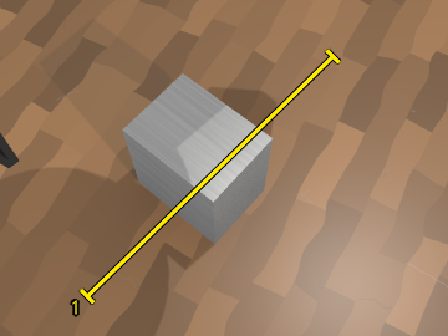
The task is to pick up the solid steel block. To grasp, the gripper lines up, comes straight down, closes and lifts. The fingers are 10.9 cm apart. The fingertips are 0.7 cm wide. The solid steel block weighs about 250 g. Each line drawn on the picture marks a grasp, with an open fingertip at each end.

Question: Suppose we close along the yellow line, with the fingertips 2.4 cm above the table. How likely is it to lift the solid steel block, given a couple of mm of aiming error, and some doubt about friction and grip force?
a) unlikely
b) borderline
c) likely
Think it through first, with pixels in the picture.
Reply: Open fingertips: [87, 296] and [332, 56]
Way in: clear.
The fingers overlap it by 1.2 cm from their tips.
Width at the pads: 2.5 cm
Once gripped, the pads press on it head-on.
Weight: about 250 g
Center of mass: [199, 162], 0.8 cm horizontally from the middle of where it's gripped
The pads can hold that.
Answer: c
